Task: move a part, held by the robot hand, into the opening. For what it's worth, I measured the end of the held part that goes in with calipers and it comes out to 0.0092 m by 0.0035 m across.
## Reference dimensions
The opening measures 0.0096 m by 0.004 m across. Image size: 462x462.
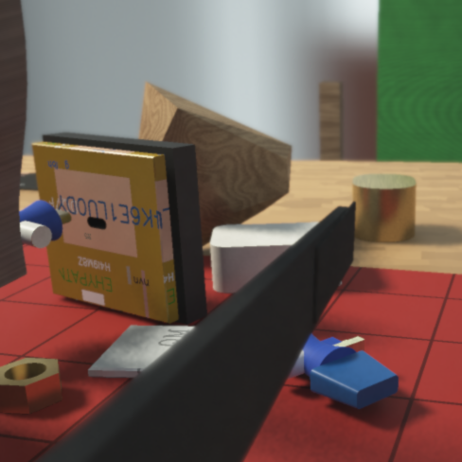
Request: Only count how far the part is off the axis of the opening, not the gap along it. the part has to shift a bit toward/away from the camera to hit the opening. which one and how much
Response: toward, 3 mm
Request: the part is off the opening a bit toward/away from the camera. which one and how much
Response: away, 3 mm
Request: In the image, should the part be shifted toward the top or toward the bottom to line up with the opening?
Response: Toward the bottom
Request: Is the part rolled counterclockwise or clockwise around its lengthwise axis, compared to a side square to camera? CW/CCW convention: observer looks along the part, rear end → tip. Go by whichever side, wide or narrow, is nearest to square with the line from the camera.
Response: clockwise
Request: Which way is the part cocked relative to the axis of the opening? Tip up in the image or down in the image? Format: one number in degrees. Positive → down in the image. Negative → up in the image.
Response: -4
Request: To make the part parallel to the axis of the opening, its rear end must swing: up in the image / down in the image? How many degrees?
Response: up, 4 degrees
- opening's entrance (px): (96, 223)
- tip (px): (62, 215)
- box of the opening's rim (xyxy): [87, 216, 106, 229]
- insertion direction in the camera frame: [0.48, -0.26, 0.84]
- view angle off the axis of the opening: 52 degrees
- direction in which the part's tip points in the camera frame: [0.47, -0.33, 0.82]
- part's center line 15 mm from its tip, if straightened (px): (21, 224)
